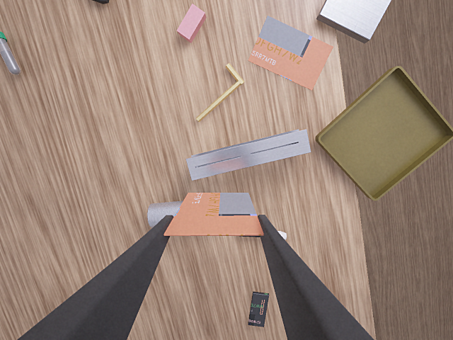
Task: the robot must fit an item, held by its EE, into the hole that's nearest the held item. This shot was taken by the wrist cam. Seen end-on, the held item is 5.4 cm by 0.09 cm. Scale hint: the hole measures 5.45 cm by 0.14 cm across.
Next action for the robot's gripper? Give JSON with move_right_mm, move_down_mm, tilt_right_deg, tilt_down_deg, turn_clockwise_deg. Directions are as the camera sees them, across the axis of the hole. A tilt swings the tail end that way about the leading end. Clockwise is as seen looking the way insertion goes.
{"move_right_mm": -4.7, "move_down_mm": -19.4, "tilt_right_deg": -3, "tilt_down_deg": 0, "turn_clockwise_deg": -14}
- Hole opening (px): (218, 161)
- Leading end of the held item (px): (218, 193)
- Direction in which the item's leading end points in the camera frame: [-0.01, -0.17, 0.99]

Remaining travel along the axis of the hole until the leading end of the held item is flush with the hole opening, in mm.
Hard to tell from nearly end-on: roughly 43 to 71 mm. A look from the side would help.
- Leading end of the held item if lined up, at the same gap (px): (212, 171)
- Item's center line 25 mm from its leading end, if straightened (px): (216, 201)
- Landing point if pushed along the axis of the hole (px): (222, 178)
